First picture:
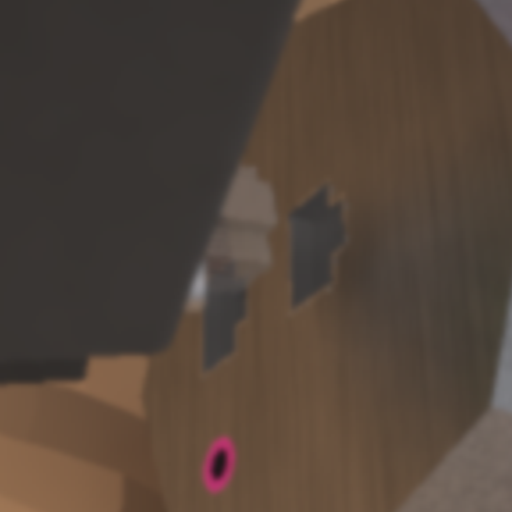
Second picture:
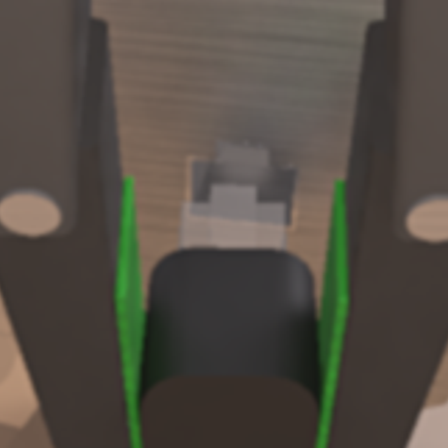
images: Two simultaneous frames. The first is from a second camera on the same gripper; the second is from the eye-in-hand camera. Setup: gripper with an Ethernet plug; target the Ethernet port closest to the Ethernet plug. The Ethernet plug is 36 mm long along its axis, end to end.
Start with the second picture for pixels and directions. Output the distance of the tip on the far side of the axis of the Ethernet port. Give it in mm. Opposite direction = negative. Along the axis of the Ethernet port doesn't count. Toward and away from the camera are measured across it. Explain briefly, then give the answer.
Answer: The second picture: tip at (232, 227), Ethernet port at (241, 193)
The first picture: tip at (249, 231), Ethernet port at (310, 246)
Let g be the gap along the axis, d the offset away from the second picture's camera, and s the offset to the right in the second picture
s ≈ 0.2 mm
In the second picture it looks 3.9 mm out along the axis: 0.47 g + 0.88 d = 3.9
In the first picture it looks 6.5 mm out along the axis: 0.87 g + 0.45 d - 0.21 s = 6.5
Solving: g = 7.2 mm, d = 0.6 mm
Final answer: 0.6
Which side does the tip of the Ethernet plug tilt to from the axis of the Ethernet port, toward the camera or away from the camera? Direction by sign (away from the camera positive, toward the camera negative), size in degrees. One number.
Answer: -1
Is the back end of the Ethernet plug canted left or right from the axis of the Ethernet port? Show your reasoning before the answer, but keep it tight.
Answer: Tip at (232, 227)
30 mm back along its center line: (229, 391)
If it were straight, that would be at (187, 373)
The difference has a component of 46.1 px right
At about 10.27 px/mm, that's 46.1 / 10.27 = 4.5 mm
Its back end leans asin(4.5 / 30) = 9° that way, so its tip points left
Final answer: Right
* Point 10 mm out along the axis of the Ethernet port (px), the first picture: (229, 220)
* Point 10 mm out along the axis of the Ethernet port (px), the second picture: (229, 233)
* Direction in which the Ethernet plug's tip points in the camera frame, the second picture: [0.03, -0.67, 0.74]
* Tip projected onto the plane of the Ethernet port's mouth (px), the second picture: (241, 198)
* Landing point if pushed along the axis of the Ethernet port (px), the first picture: (306, 249)
